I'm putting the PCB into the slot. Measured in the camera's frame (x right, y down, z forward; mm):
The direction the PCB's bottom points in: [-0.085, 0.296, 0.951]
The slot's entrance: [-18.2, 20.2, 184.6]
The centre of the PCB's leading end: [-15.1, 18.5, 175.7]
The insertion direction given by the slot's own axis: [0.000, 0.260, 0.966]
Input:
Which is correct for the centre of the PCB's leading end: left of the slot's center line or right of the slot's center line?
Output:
right

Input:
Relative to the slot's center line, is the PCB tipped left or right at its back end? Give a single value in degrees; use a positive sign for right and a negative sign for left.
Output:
5

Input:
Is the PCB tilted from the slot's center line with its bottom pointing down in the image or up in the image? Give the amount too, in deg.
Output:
2 degrees down

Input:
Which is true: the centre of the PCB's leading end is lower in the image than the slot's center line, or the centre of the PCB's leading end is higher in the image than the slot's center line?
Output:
lower
